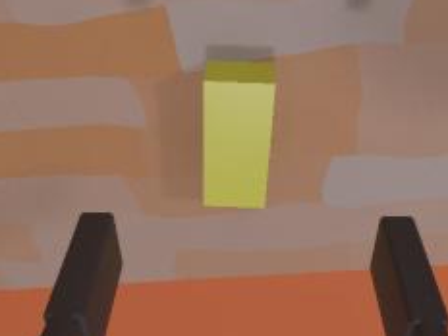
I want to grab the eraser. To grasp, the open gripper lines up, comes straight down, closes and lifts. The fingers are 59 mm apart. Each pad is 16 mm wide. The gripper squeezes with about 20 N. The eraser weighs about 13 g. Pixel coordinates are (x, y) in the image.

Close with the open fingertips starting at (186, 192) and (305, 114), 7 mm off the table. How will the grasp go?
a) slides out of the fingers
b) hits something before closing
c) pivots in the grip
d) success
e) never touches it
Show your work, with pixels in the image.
Way in: clear.
The fingers overlap it by 6 mm from their tips.
Width at the pads: 44 mm
Once gripped, the pads press on it head-on.
Weight: about 13 g
Center of mass: (237, 138), 10 mm horizontally from the middle of where it's gripped
The pads can hold that.
Answer: d
